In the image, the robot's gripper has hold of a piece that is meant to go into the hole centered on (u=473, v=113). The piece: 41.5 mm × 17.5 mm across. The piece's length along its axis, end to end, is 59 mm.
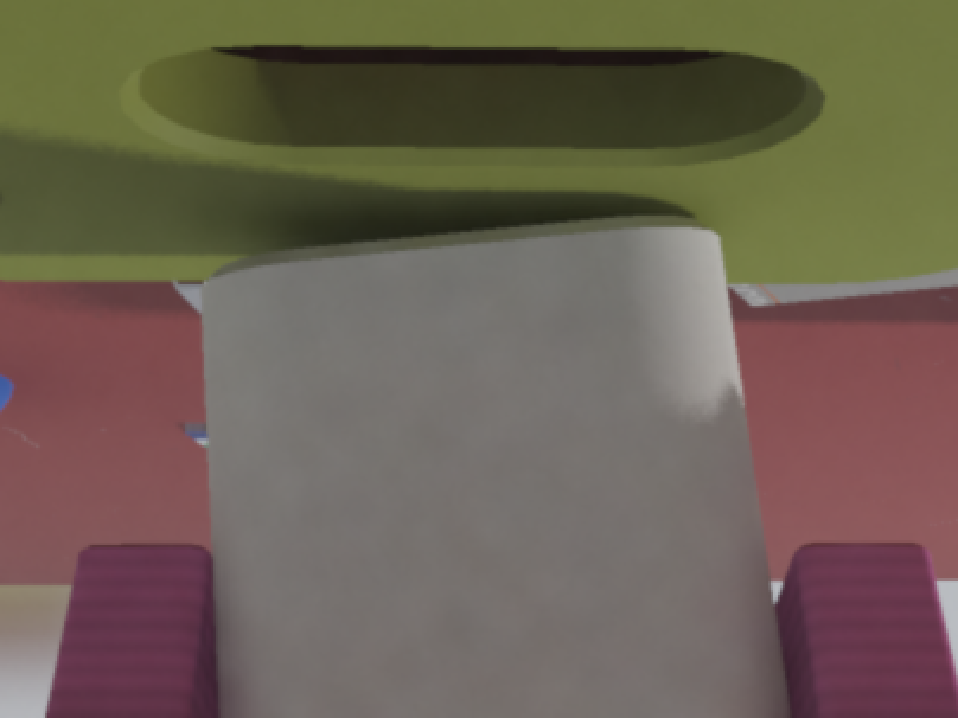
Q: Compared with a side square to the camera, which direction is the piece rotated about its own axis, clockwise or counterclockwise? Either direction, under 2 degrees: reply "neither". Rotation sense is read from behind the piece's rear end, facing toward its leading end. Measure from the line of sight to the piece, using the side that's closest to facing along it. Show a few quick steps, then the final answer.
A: Across its leading end, its midline runs from [220, 276] to [698, 229]
Square to the camera, that would run from [219, 276] to [697, 229]
So it's rolled about 0°
So: neither
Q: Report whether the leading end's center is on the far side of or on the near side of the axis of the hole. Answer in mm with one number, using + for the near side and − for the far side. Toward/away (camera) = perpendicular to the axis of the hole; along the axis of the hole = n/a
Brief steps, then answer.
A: Leading end at [459, 253], hole at [473, 113]
Gap along the axis ≈ 2.2 mm
Pushed straight in, it lands at [459, 226]
Its miss has a component of 112.0 px to the far side
Scale that way ≈ 4.48 px/mm
Offset = 112.0 / 4.48 = 25.0 mm
So: -25.0
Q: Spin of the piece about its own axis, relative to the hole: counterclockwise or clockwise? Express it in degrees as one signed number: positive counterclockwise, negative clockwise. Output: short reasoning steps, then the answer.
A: Across its leading end, its midline runs from [220, 276] to [698, 229]
Matched to the hole, that would run from [218, 274] to [696, 231]
So it's rolled about 3° counterclockwise
So: 3
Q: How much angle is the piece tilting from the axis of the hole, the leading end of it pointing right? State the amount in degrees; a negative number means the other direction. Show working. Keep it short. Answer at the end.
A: Leading end at [459, 253]
30 mm back along its center line: [497, 647]
If it were straight, that would be at [458, 651]
The difference has a component of 39.3 px right
At about 13.61 px/mm, that's 39.3 / 13.61 = 2.9 mm
Its rear end leans asin(2.9 / 30) = 6° that way, so its leading end points left
So: -6
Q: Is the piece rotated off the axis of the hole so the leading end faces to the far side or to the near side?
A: near side
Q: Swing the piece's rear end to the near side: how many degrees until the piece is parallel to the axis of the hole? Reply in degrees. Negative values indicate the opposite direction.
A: 4
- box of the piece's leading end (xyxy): [216, 215, 701, 285]
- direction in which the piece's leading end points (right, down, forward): [-0.10, -0.96, 0.27]
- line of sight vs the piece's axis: 79 degrees
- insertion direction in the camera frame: [0.00, -0.94, 0.34]
